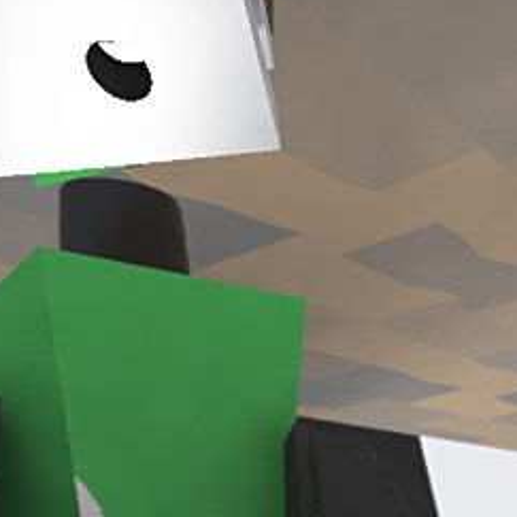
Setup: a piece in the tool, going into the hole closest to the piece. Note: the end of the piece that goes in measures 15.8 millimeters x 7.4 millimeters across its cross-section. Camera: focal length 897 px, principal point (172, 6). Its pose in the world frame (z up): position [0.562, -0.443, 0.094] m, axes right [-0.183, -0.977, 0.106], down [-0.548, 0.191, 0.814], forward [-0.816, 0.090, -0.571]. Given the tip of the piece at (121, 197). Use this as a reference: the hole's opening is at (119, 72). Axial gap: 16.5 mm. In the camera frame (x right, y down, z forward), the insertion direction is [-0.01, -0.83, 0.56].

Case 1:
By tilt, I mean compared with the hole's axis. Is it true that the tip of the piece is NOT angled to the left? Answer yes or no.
no
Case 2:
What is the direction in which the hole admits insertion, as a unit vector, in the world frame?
[0.00, -0.10, -1.00]
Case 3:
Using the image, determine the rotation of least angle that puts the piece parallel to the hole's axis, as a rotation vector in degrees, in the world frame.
[-7, -6, 1]
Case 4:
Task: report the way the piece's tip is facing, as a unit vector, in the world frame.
[-0.11, 0.02, -0.99]
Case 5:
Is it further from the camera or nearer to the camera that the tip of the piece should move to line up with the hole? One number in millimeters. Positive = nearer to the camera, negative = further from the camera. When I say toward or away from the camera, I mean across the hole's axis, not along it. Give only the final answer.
-0.6
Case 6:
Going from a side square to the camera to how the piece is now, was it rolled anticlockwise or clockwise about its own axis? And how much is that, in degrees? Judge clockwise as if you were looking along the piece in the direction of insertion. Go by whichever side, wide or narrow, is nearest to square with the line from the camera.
34 degrees clockwise
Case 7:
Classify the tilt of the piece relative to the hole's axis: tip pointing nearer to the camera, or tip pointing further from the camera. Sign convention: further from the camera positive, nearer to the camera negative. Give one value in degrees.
8
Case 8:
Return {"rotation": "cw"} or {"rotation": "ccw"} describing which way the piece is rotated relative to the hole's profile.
{"rotation": "ccw"}
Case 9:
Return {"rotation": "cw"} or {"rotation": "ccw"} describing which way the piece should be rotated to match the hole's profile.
{"rotation": "cw"}
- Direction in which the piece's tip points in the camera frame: [-0.11, -0.74, 0.66]
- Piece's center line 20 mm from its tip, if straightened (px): (117, 386)
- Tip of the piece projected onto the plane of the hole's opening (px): (124, 70)
